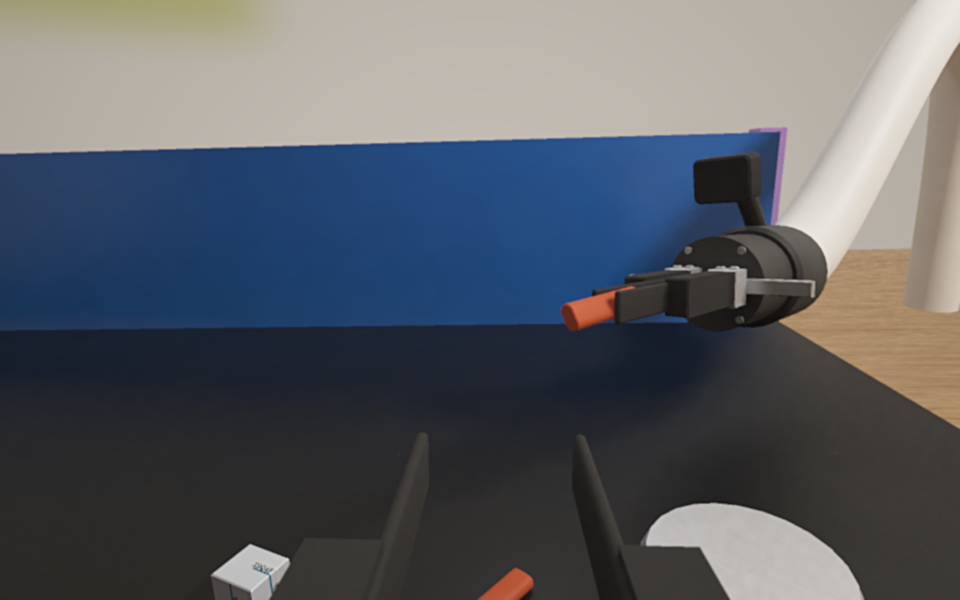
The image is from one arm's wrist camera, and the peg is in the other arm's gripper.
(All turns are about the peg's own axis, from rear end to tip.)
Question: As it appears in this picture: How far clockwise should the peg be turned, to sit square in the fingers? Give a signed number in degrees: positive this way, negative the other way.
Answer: 27
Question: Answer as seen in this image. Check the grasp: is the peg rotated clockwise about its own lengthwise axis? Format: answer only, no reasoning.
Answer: No
